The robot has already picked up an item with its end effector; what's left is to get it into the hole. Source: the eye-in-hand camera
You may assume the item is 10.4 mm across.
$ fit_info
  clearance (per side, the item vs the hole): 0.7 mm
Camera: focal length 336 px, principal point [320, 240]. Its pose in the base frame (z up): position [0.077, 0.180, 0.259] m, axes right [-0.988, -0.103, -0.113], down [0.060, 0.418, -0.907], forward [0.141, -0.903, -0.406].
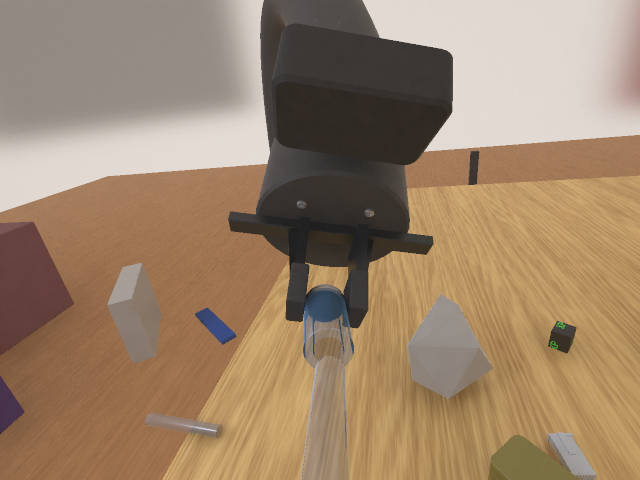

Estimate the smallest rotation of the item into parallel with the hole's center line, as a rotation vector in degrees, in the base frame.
[-11, -2, 3]

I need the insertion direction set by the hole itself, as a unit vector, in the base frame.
[0.14, -0.98, -0.11]

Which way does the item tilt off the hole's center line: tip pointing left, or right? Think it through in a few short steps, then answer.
Tip at [330, 368]
30 mm back along its center line: [327, 426]
If it were straight, that would be at [336, 444]
The difference has a component of 7.2 px left
At about 3.82 px/mm, that's 7.2 / 3.82 = 1.9 mm
Its rear end leans asin(1.9 / 30) = 4° that way, so its tip points right
Final answer: right

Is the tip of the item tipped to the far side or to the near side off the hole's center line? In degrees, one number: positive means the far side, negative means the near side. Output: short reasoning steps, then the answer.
If it were straight, the item would be seen about 39° from end-on
It's seen about 28° from end-on
Its rear end leans 39 - 28 = 11° to the near side, so its tip points to the far side
Final answer: 11

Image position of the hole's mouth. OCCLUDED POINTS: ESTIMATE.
[328, 350]

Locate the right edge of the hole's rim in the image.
[344, 349]

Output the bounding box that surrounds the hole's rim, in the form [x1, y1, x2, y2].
[312, 337, 344, 363]

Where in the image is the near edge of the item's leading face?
[329, 355]

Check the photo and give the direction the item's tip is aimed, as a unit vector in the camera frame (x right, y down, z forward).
[0.05, -0.12, 0.99]

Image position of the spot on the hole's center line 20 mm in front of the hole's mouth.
[331, 389]

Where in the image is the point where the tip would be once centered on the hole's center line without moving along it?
[330, 367]

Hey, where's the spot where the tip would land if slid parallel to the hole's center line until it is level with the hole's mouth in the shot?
[328, 351]
